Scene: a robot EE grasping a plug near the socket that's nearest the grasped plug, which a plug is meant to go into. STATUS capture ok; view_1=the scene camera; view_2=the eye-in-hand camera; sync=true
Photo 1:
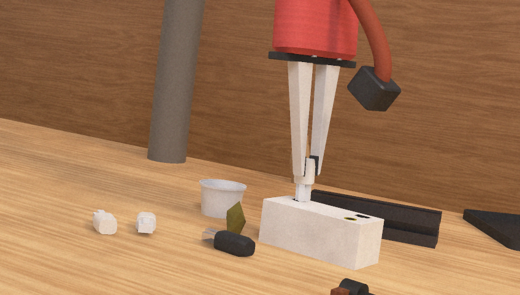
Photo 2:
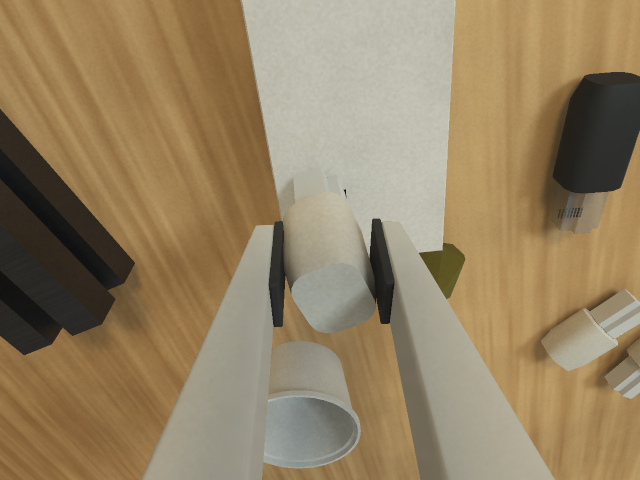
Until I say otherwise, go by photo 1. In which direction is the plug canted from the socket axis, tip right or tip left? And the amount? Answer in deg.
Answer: 3 degrees right

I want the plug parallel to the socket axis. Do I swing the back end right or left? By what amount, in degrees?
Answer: 3 degrees right
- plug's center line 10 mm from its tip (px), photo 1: (303, 188)

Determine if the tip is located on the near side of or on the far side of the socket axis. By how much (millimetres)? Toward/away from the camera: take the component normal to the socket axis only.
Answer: 1.2 mm to the near side

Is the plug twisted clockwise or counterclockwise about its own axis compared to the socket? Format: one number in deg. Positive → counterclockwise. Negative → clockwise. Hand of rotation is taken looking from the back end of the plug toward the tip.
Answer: +18
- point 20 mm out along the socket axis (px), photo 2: (323, 253)
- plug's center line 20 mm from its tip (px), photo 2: (325, 243)
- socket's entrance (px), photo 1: (299, 200)
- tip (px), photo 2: (317, 192)
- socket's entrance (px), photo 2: (321, 202)
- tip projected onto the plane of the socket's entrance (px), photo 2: (317, 191)
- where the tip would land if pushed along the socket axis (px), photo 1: (302, 200)
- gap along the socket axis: 0.5 mm
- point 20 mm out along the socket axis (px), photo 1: (302, 177)
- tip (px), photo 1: (302, 200)

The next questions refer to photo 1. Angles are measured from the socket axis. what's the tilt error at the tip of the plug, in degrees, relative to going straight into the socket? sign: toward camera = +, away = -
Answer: -2°
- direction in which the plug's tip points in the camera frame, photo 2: [-0.08, -0.57, 0.82]

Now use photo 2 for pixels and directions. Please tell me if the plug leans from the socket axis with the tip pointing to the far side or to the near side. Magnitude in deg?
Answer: 1 degree to the near side

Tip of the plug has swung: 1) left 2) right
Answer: 1
